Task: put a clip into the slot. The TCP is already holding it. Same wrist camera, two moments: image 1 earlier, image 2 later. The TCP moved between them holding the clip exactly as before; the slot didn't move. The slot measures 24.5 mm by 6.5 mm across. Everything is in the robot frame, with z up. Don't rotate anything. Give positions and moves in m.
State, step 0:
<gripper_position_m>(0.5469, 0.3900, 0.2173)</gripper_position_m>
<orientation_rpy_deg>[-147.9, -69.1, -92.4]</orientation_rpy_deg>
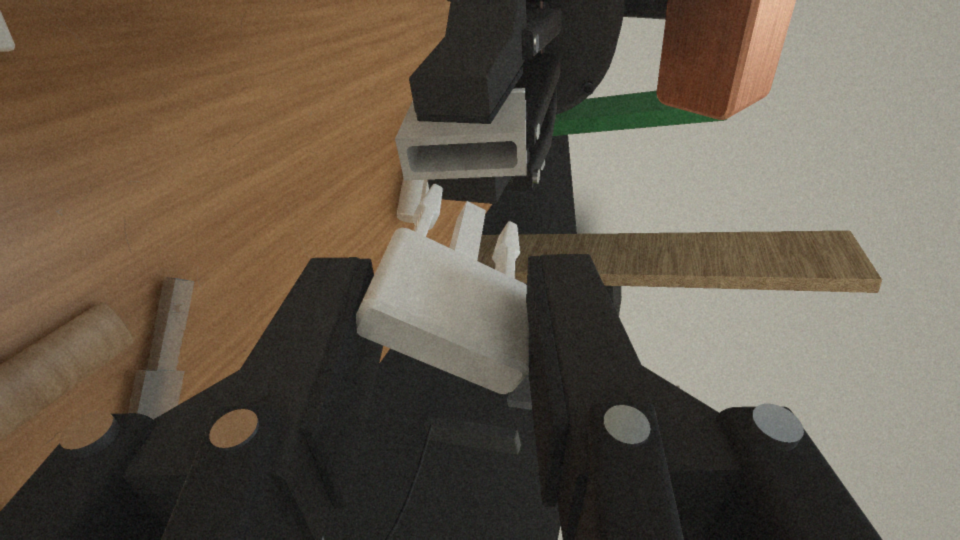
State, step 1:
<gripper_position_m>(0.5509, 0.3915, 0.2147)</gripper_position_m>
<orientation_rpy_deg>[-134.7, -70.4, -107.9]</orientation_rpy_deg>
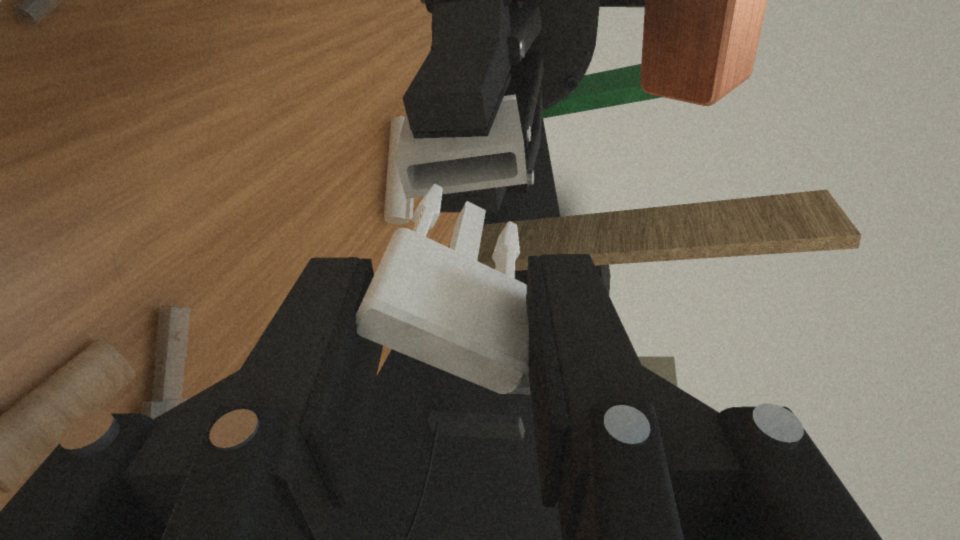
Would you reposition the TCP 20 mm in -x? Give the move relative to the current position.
(-0.0200, 0.0000, 0.0000)
